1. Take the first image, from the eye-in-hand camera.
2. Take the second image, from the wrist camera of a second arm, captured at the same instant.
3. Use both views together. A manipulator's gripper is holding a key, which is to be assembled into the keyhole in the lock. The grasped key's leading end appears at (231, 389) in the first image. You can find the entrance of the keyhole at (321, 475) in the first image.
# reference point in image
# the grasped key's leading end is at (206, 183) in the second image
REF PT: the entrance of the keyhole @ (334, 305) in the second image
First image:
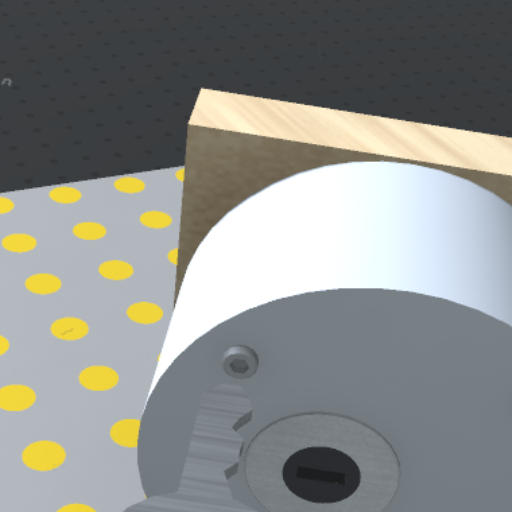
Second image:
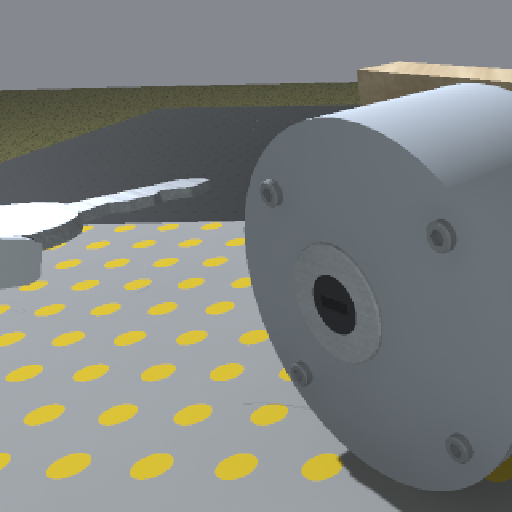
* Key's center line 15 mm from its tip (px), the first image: (218, 452)
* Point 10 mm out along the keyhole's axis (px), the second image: (296, 323)
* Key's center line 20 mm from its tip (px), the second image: (105, 206)
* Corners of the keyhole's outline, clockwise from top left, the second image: (320, 294), (346, 304), (348, 316), (322, 306)
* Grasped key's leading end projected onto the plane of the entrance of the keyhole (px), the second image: (265, 167)
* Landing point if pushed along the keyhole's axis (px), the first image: (243, 334)
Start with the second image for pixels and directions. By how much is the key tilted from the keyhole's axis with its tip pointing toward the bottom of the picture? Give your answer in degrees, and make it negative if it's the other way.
3
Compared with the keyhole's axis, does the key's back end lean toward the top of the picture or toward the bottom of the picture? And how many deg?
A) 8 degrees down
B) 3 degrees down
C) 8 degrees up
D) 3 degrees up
D
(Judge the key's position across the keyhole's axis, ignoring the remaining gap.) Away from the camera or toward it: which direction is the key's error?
Away from the camera.
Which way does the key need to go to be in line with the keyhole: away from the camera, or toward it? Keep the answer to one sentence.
It needs to go toward the camera.
